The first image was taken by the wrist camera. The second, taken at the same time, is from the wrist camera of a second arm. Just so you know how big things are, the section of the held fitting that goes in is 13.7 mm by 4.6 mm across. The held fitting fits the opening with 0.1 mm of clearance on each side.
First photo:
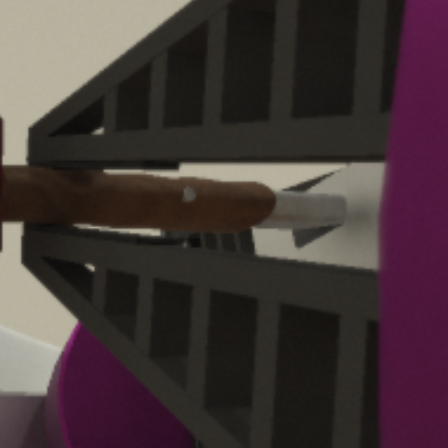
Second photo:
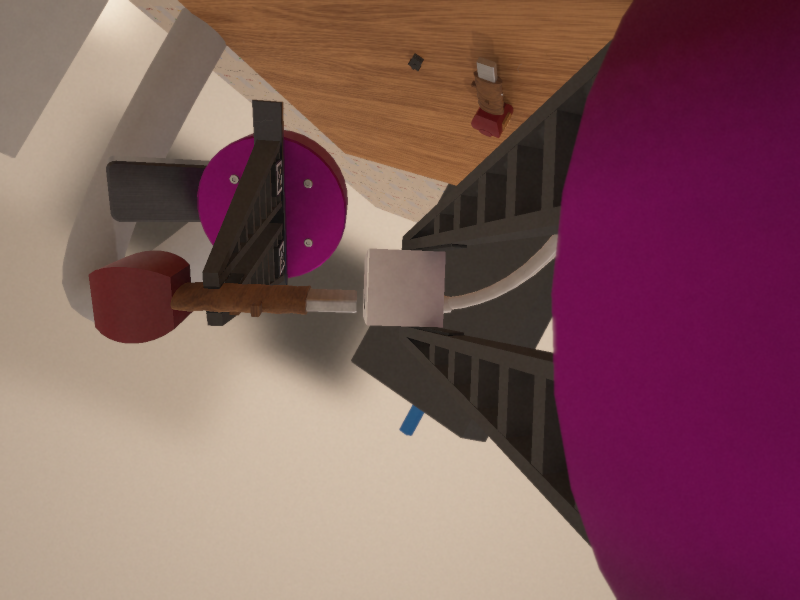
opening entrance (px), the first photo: [317, 222]
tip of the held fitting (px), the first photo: [320, 213]
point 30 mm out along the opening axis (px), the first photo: [157, 214]
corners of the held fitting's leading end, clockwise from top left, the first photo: [295, 203], [346, 195], [347, 223], [295, 230]
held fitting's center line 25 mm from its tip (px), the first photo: [184, 205]
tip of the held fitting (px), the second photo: [356, 301]
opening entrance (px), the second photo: [364, 301]
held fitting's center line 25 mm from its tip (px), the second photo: [283, 298]
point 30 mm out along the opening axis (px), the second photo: [274, 299]
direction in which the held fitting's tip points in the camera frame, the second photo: [0.99, 0.03, 0.11]
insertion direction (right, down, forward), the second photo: [0.99, 0.03, 0.11]
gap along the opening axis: 2.7 mm
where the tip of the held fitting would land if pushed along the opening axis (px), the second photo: [364, 301]
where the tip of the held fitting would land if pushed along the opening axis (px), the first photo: [333, 213]

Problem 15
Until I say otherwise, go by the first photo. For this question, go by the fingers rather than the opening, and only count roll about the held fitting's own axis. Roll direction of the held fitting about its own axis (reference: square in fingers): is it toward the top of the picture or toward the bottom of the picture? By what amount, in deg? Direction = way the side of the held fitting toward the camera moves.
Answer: 8 degrees up

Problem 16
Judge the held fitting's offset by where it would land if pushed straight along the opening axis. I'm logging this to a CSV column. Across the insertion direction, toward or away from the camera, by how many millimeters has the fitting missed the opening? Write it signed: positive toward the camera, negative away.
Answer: 3.9

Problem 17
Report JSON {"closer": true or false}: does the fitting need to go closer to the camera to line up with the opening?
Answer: {"closer": false}

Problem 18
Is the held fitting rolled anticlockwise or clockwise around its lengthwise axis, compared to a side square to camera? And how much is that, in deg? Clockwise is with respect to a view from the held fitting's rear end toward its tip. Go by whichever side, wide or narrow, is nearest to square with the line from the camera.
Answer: 8 degrees anticlockwise

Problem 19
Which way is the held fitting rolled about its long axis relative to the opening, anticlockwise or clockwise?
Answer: clockwise

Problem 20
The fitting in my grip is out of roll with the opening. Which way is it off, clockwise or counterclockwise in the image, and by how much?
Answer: Clockwise, by 15°.
